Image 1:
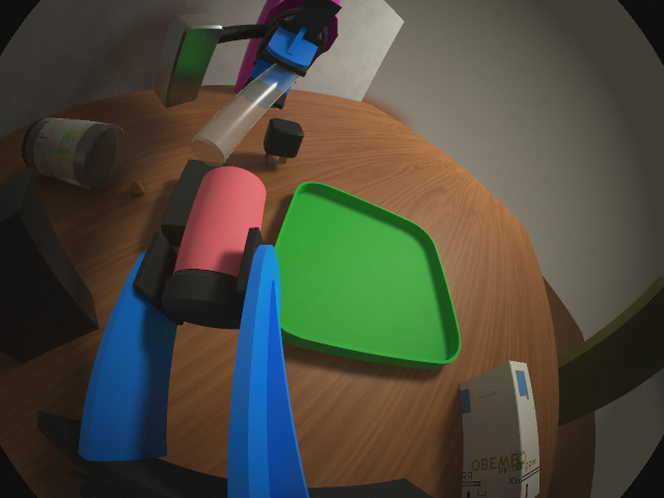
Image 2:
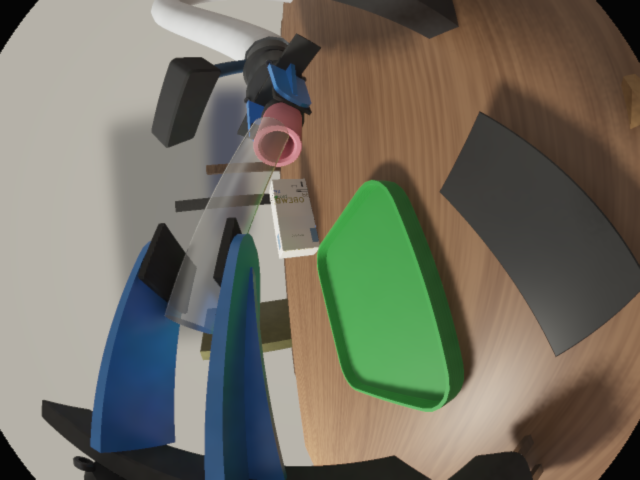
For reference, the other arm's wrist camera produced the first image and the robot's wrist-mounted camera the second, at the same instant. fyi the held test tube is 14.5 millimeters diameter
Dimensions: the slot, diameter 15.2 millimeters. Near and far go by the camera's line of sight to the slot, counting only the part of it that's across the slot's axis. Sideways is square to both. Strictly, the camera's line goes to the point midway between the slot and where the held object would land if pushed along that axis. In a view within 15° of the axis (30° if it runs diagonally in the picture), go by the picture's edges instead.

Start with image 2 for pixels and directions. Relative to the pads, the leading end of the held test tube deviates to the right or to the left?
right
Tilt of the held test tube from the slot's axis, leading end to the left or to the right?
right
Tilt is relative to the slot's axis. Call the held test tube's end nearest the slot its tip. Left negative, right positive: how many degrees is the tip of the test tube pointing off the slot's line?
11°
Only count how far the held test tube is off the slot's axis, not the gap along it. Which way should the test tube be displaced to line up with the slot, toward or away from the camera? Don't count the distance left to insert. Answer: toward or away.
away
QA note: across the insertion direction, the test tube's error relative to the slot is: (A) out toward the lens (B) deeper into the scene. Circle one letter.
A
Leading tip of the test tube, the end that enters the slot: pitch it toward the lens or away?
Away
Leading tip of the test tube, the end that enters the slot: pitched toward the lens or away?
Toward the lens
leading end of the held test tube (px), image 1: (206, 153)
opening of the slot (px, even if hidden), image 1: (233, 190)
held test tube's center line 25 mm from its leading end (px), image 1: (242, 112)
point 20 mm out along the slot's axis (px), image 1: (245, 152)
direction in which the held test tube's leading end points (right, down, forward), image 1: [-0.33, 0.87, -0.38]
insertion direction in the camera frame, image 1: [0.03, 0.88, -0.47]
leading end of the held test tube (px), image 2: (271, 130)
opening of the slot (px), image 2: (277, 146)
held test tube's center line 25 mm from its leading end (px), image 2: (244, 181)
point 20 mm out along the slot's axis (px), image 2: (273, 171)
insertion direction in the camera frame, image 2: [-0.05, -0.79, 0.61]
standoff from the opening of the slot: 11.7 mm
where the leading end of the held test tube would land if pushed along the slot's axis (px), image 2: (274, 119)
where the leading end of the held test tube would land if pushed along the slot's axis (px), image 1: (195, 177)
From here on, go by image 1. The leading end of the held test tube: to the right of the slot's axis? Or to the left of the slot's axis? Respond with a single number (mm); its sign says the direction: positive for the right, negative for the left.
-13.5
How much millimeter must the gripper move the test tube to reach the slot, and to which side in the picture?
13.5 mm to the right
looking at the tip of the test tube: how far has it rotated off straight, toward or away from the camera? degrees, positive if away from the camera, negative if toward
+16°
